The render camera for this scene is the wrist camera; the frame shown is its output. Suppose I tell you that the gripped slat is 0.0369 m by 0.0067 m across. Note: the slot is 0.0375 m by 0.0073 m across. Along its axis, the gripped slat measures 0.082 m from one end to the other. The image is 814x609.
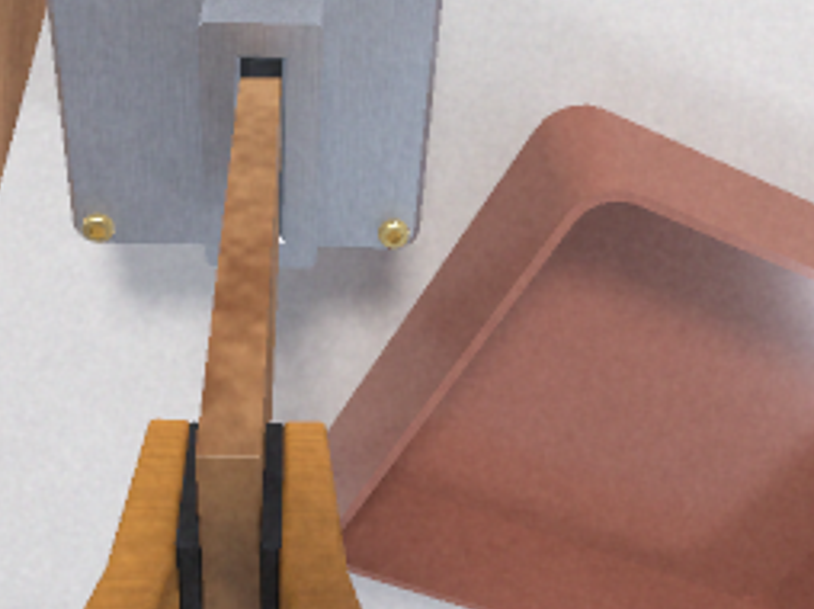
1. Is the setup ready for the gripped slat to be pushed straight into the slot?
Yes. It's lined up and straight, so push it straight in.

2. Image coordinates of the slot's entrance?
[261, 153]

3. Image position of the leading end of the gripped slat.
[260, 171]

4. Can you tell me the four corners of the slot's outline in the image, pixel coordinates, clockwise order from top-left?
[239, 59], [282, 60], [280, 238], [241, 237]

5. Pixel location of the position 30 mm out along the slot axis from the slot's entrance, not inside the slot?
[254, 255]

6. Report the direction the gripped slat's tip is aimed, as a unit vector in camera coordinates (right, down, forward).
[0.00, -0.55, 0.83]

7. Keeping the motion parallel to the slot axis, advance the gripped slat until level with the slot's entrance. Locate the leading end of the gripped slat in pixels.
[261, 154]
